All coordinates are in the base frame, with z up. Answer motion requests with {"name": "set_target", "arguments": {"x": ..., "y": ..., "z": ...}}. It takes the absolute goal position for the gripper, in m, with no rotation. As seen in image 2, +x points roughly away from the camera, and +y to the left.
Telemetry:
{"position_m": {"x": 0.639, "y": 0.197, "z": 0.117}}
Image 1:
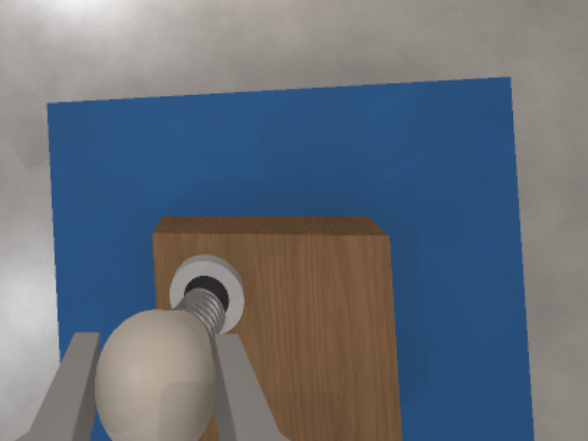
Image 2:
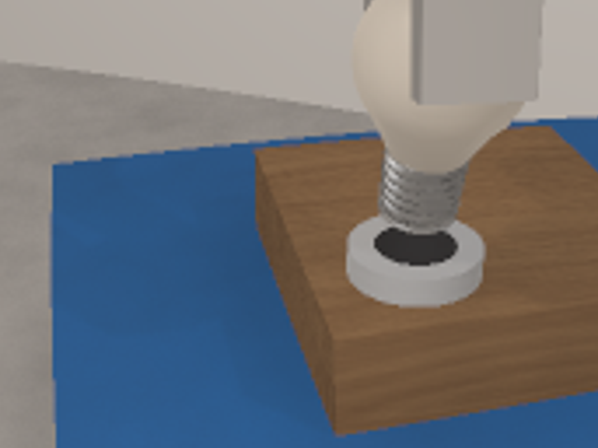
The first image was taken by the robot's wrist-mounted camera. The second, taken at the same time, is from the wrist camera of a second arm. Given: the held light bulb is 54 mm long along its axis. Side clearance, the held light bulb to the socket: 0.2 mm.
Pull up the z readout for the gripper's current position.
0.117 m

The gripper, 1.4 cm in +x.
{"name": "set_target", "arguments": {"x": 0.653, "y": 0.197, "z": 0.117}}
